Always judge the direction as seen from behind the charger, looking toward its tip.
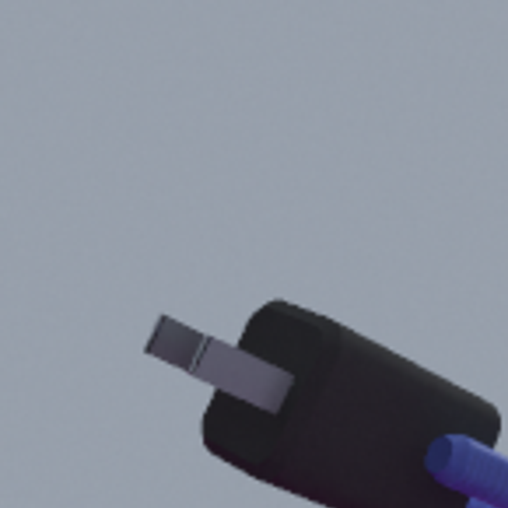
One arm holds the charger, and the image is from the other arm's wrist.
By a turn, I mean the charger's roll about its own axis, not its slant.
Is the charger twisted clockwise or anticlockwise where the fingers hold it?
Anticlockwise
